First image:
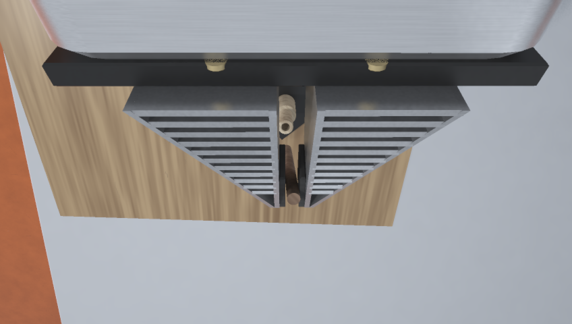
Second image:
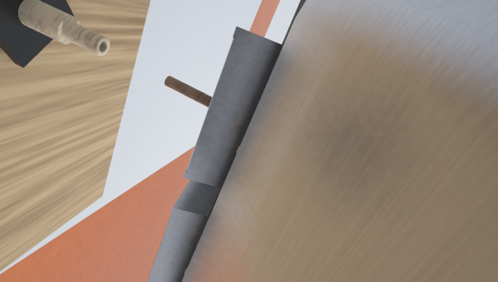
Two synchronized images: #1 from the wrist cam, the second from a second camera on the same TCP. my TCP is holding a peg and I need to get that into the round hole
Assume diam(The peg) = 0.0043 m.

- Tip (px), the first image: (286, 149)
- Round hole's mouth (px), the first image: (285, 127)
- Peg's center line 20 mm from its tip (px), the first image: (289, 165)
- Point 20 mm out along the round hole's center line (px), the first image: (285, 144)
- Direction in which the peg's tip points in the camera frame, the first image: [-0.04, -0.36, 0.93]
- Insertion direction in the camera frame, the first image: [-0.01, -0.50, 0.87]
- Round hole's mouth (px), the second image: (103, 47)
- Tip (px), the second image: (168, 80)
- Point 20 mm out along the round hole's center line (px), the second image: (146, 67)
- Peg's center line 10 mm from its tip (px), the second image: (188, 91)
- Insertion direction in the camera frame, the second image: [-0.90, -0.43, 0.07]
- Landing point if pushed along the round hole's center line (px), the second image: (97, 47)
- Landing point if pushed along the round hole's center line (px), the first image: (286, 120)

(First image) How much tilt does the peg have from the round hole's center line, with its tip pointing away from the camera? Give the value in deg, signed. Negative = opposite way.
+8.8

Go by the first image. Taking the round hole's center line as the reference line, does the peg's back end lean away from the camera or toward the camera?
Toward

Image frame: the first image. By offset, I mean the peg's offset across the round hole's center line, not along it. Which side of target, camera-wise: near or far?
Near.

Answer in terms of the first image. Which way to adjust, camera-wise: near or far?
Far.

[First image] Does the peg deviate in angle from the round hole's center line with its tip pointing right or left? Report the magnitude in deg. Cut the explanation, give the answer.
Left, 2.3°

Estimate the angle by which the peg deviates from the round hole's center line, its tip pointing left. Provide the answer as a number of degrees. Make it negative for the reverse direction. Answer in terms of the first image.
+2.3
